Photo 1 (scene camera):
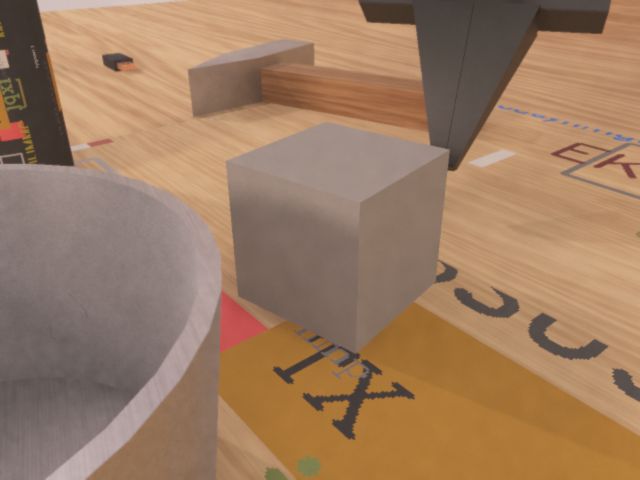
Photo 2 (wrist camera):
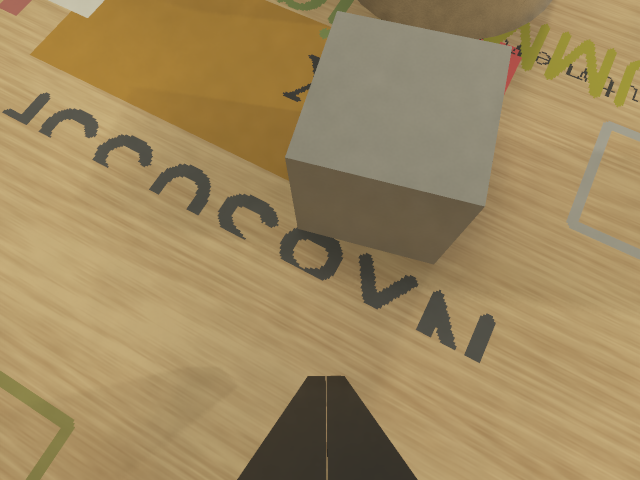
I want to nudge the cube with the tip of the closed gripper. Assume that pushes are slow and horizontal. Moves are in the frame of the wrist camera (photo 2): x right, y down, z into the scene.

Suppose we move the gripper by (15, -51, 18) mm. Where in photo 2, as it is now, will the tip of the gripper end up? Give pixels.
(375, 196)

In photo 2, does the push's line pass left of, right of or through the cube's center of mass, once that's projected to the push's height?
Through it

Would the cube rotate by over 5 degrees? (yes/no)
no
